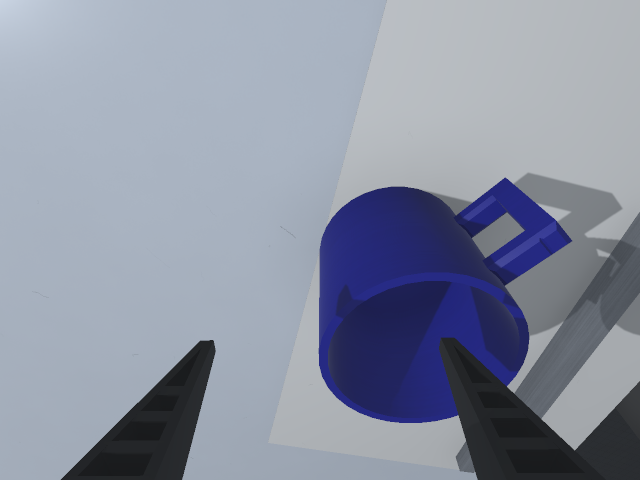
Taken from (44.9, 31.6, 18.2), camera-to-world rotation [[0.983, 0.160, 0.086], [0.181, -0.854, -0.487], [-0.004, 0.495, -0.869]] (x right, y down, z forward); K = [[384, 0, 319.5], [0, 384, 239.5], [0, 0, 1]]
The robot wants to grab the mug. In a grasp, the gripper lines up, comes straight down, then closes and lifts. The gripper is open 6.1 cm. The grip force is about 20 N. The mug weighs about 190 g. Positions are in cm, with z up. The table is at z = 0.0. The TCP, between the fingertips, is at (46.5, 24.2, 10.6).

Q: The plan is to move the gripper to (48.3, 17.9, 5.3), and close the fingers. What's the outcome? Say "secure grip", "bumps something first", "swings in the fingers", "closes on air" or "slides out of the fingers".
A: secure grip
